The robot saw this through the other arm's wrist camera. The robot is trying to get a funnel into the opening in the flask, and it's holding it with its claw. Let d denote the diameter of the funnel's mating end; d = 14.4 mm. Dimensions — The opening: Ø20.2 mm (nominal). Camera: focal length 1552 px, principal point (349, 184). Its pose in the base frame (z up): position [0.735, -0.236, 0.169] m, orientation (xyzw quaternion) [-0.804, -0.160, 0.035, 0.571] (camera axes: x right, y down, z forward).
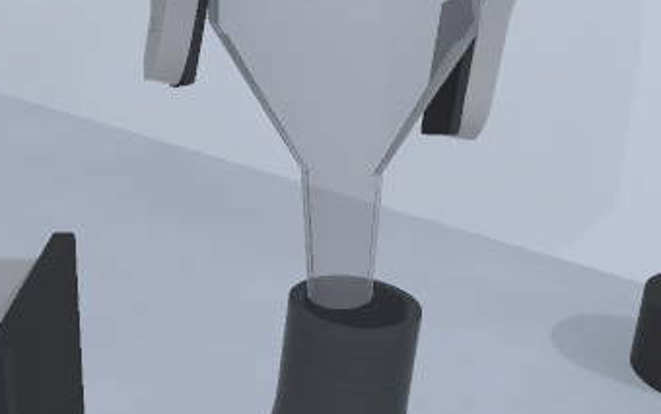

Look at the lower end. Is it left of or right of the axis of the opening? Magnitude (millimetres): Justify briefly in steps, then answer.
Lower end at (340, 294), opening at (355, 303)
Gap along the axis ≈ 1.2 mm
Pushed straight in, it lands at (339, 300)
Its miss has a component of 16.6 px left
Scale that way ≈ 5.56 px/mm
Offset = 16.6 / 5.56 = 3.0 mm
=> 3.0 mm left

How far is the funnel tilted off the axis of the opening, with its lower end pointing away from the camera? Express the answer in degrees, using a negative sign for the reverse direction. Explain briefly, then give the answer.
If it were straight, the funnel would be seen about 66° from end-on
It's seen about 63° from end-on
Its back end leans 66 - 63 = 3° toward the camera, so its lower end points away from the camera
=> 3

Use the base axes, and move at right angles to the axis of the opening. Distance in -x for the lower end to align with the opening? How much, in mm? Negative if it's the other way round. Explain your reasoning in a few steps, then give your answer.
Move right ≈ 3.0 mm, along [0.97, 0.25, 0.00]
Move away from the camera ≈ -0.3 mm, along [-0.25, 0.97, 0.00]
x: 3.0 × 0.97 + -0.3 × -0.25 = 3.0 mm
=> -3.0

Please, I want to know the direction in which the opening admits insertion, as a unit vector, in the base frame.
[0.00, 0.00, -1.00]

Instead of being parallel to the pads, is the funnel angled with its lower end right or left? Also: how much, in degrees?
14° right

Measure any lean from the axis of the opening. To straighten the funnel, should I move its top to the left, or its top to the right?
Top to the right

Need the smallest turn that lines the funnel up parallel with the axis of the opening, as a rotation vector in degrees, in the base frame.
[-5, 5, 0]

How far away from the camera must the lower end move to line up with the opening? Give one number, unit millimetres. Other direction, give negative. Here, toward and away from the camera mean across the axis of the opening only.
-0.3

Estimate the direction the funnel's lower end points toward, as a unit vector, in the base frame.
[0.09, 0.08, -0.99]

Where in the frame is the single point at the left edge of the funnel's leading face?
(308, 292)

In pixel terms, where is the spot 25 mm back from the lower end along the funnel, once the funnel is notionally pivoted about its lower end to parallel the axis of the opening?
(357, 164)
